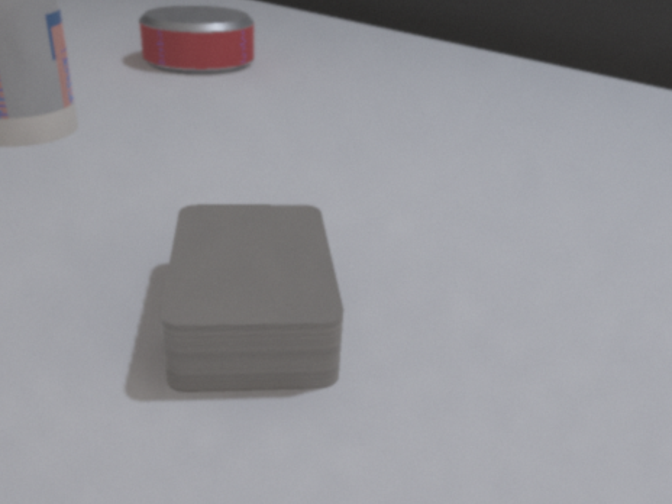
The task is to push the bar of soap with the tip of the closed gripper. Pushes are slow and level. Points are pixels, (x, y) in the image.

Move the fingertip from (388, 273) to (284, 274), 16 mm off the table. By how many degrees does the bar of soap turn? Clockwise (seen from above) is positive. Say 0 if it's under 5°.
0

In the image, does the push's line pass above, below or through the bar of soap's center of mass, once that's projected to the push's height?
Through it

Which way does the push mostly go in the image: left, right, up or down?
left
